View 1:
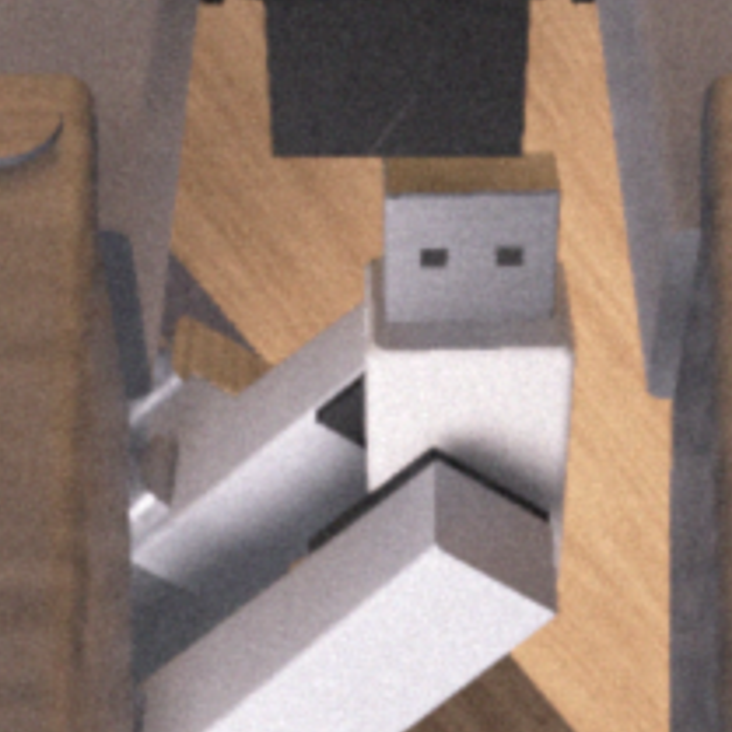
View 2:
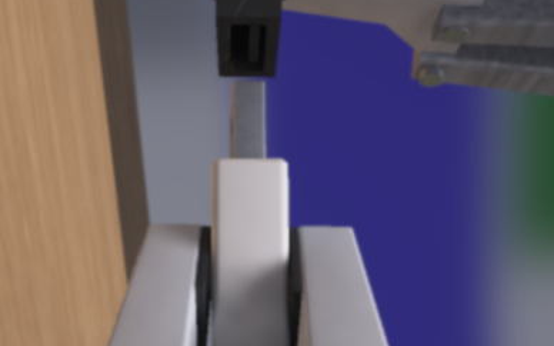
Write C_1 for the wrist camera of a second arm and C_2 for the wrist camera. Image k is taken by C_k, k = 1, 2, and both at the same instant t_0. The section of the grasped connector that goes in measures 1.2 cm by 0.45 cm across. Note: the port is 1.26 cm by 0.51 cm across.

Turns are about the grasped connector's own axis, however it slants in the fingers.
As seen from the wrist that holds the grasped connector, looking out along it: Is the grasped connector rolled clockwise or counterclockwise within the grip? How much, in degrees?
2 degrees clockwise
